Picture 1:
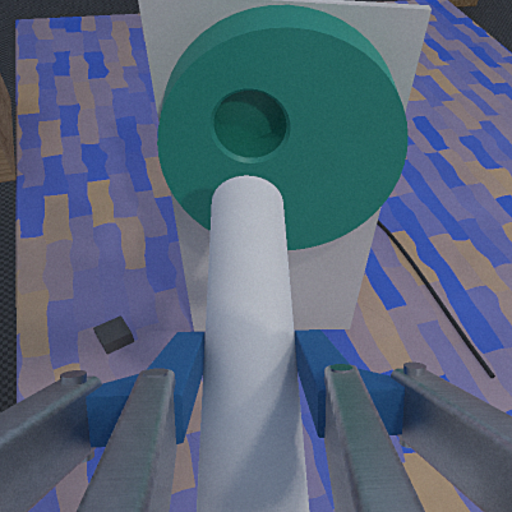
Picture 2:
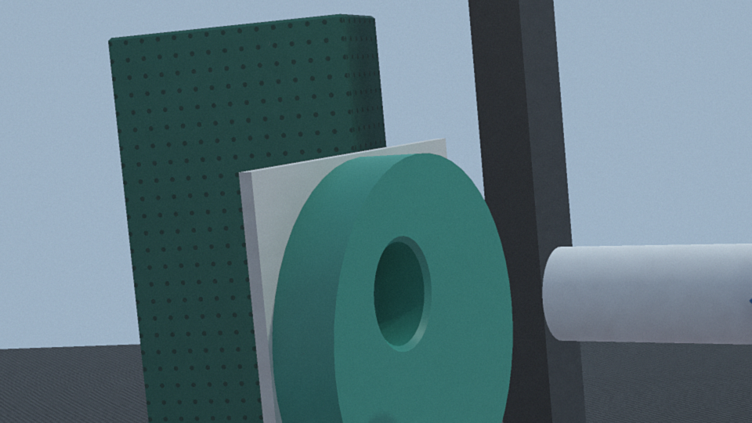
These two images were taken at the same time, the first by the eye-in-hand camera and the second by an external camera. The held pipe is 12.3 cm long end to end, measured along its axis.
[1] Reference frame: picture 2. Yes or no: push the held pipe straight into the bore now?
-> Yes. It's lined up and straight, so push it straight in.

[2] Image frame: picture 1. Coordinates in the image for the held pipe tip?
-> [247, 205]

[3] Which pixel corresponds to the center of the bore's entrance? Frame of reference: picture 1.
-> [250, 128]

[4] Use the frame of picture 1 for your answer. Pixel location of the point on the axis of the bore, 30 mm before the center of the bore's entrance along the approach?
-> [251, 171]

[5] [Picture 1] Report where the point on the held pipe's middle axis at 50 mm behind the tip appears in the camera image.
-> [249, 313]

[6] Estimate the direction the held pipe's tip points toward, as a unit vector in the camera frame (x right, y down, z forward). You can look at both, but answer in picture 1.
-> [-0.08, -0.80, 0.60]

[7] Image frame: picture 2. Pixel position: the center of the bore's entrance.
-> [403, 293]

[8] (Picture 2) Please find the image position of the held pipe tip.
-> [561, 293]

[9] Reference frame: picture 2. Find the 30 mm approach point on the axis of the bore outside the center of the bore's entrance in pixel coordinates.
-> [495, 293]

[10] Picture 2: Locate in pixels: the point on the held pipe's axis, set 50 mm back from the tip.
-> [741, 293]

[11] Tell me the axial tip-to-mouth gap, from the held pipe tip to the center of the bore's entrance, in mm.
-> 51.3 mm

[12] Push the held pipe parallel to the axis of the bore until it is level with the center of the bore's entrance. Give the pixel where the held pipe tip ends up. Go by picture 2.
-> [400, 293]

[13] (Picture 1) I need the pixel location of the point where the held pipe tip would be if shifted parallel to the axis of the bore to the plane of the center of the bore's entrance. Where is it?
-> [246, 127]

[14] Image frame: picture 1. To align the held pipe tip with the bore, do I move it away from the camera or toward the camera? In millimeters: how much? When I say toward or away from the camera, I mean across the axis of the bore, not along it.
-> away, 0.4 mm
